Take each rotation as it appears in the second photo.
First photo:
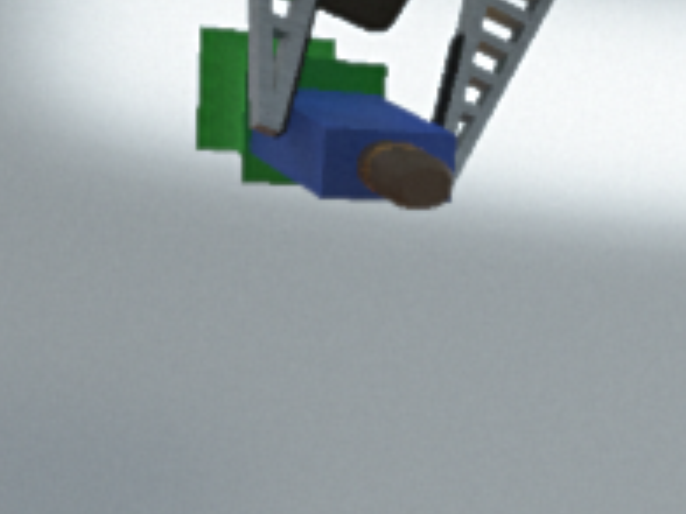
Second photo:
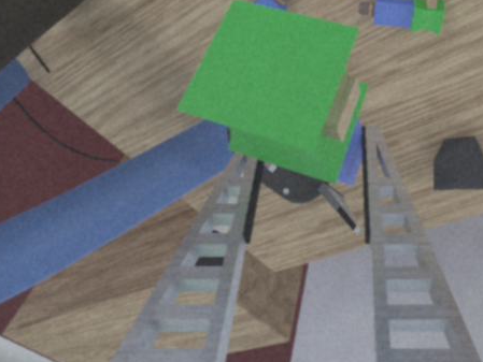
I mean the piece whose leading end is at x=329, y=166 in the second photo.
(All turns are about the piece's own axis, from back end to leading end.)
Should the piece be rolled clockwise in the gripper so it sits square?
no
